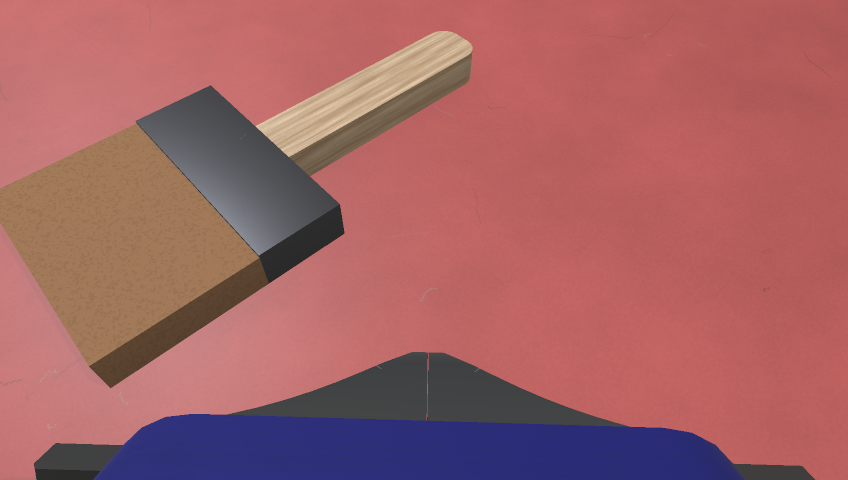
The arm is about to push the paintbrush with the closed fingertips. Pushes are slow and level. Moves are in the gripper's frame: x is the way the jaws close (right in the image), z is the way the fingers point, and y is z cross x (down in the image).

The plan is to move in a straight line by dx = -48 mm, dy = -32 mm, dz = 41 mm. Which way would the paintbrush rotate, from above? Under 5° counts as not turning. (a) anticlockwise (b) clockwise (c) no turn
c

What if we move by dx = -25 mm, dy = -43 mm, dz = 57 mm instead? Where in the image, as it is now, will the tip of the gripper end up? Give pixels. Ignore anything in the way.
[351, 148]

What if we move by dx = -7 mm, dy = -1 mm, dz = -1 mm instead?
[398, 357]

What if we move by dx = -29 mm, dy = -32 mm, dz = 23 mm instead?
[321, 204]

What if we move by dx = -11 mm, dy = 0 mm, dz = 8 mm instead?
[383, 346]
